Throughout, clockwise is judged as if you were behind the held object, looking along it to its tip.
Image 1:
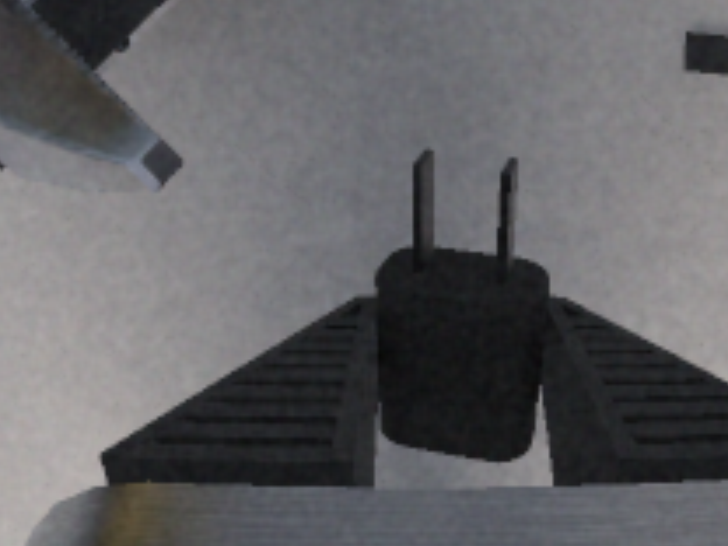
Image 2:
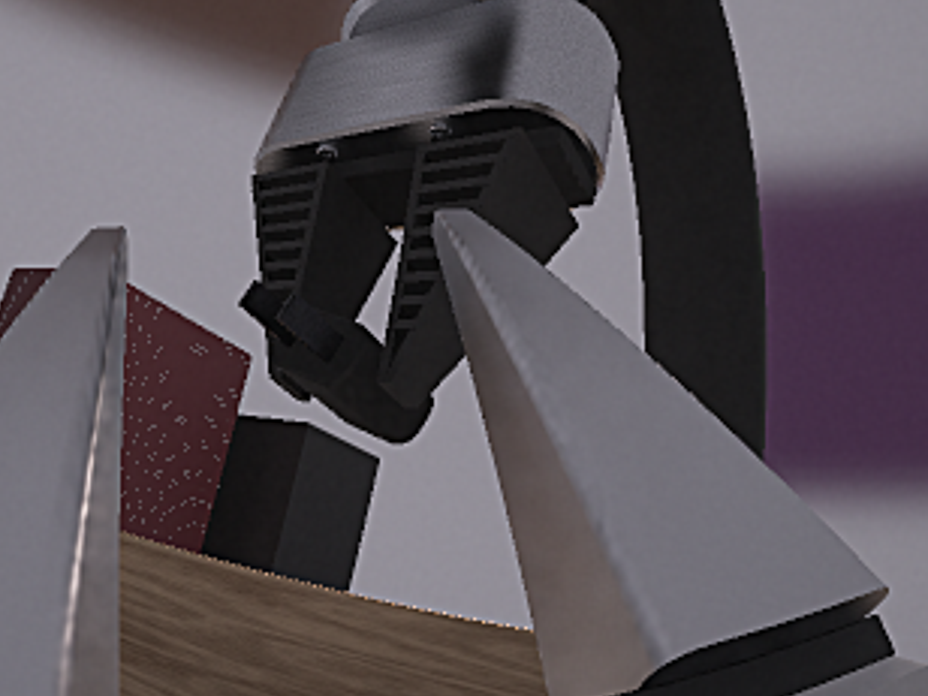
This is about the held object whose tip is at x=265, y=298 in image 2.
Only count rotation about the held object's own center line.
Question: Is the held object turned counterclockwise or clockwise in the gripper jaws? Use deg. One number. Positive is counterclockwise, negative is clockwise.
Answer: +16.2
